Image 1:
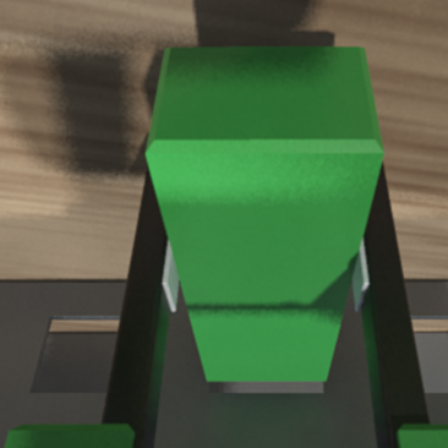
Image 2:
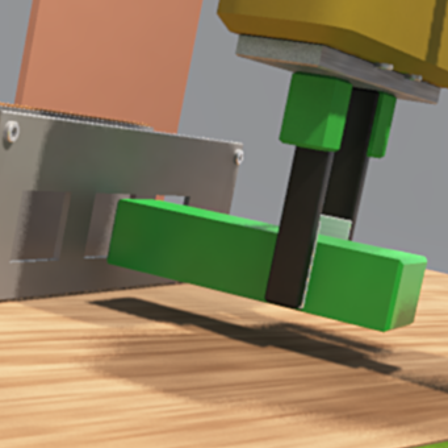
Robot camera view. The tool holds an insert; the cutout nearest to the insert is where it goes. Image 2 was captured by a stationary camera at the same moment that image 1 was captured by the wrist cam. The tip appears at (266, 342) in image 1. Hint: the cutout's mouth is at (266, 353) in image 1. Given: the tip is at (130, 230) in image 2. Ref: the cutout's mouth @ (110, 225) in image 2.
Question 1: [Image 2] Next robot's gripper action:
It's lined up and straight, so guide it straight in.
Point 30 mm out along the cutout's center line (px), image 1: (266, 305)
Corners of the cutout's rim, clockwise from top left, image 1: (213, 316), (319, 316), (324, 393), (208, 393)
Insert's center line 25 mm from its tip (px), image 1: (266, 301)
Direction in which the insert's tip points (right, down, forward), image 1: [0.00, 0.62, 0.78]
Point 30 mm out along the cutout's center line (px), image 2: (193, 244)
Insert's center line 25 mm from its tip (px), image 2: (200, 246)
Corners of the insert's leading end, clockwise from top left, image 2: (117, 201), (153, 202), (142, 256), (106, 259)
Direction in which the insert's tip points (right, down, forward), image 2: [-0.80, -0.20, 0.56]
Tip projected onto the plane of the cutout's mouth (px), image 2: (110, 225)
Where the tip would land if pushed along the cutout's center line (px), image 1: (266, 353)
